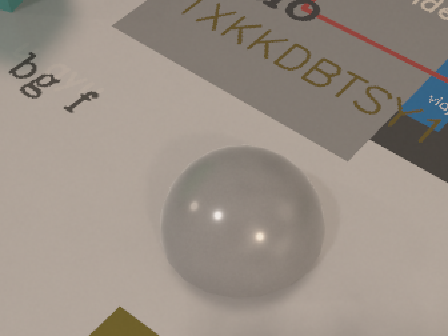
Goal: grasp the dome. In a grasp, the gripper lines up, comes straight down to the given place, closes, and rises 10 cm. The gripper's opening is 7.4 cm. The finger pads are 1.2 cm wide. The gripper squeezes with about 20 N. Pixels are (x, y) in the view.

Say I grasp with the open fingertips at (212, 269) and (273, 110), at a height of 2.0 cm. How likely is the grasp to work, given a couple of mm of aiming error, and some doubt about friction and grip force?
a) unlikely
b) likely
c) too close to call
c
